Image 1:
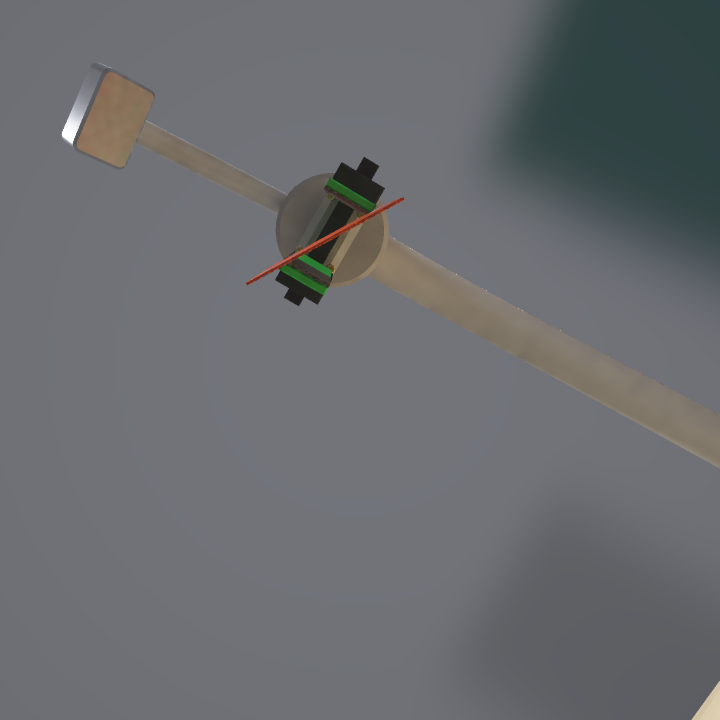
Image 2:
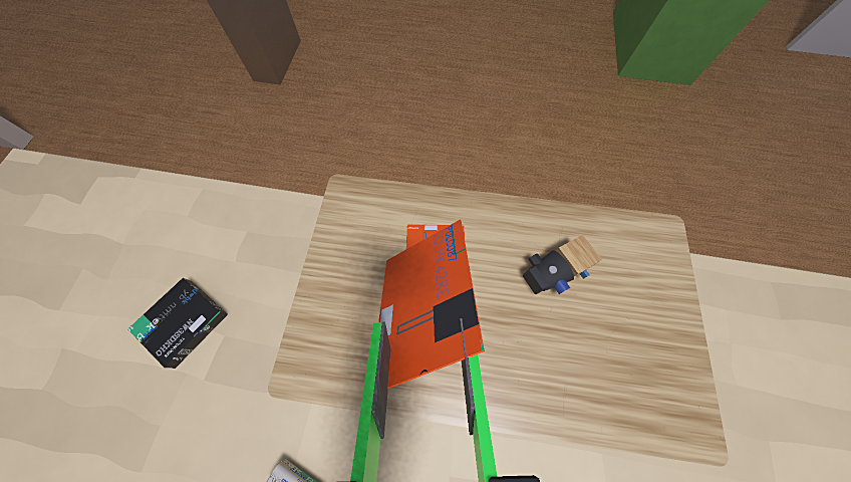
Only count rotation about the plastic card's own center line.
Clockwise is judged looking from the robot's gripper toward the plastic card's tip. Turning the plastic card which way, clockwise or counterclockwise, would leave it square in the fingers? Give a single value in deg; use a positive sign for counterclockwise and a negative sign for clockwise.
-31

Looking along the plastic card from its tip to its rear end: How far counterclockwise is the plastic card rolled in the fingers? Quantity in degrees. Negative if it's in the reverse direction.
-31

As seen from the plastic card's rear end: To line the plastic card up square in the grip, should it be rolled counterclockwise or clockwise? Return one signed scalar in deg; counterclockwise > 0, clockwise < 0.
-31

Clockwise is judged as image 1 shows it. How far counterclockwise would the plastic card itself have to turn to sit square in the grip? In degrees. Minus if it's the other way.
31
